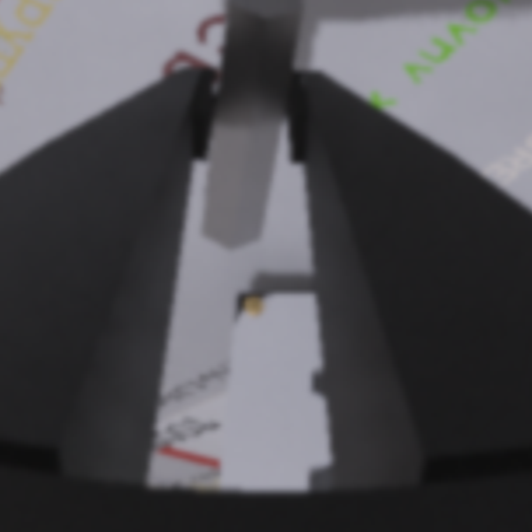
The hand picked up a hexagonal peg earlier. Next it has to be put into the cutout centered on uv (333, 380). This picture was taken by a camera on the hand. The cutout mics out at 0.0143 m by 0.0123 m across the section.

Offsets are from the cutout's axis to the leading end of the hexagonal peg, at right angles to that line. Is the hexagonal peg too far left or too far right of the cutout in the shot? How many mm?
Left, 27 mm

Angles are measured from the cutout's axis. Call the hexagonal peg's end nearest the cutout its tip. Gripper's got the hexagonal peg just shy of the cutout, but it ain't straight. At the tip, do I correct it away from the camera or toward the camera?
Away

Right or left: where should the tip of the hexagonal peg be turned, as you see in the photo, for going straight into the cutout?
right

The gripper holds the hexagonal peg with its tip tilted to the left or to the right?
The tip is tilted to the left.

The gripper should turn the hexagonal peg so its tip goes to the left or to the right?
So the tip goes to the right.

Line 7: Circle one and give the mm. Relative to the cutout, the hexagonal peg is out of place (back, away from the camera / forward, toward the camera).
Forward, toward the camera, 7 mm

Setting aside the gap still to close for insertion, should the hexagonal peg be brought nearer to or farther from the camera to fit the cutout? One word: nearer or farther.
farther

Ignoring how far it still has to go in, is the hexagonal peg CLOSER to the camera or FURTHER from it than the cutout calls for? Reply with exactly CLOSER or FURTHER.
CLOSER
